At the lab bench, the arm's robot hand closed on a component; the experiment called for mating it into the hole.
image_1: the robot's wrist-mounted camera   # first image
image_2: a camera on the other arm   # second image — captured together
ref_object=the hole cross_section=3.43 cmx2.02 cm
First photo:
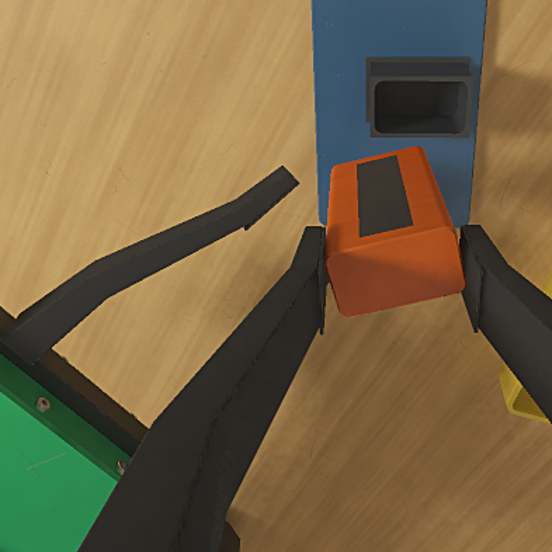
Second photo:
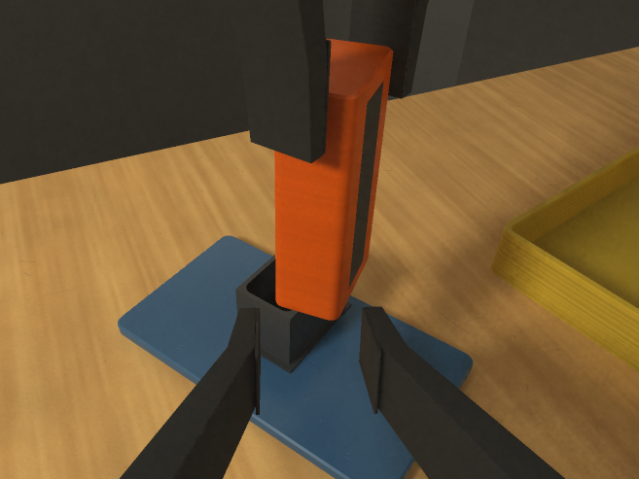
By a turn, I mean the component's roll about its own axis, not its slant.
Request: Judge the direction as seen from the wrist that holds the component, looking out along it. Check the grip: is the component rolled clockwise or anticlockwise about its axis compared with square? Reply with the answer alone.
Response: Anticlockwise
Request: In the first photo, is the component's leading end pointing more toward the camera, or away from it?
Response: Away
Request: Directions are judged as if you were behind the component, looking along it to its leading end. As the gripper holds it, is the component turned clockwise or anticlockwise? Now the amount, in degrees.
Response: 14° anticlockwise
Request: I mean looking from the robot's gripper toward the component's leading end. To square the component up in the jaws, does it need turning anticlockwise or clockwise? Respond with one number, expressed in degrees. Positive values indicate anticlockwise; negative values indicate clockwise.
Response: -14
